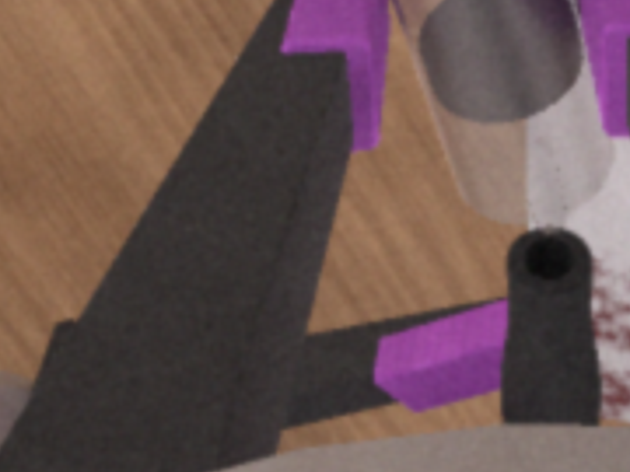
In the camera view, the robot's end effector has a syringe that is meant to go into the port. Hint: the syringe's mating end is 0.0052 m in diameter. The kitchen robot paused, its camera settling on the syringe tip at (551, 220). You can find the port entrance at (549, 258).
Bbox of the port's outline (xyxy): [523, 238, 574, 279]
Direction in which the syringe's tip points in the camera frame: [0.22, 0.72, 0.66]
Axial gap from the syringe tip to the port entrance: 9.6 mm
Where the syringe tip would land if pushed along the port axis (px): (552, 264)
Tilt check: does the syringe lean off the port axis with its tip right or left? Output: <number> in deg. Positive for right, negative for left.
10
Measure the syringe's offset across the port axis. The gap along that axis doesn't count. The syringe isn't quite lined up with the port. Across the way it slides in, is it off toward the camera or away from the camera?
toward
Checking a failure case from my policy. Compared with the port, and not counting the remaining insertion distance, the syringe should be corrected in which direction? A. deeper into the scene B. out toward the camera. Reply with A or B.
A
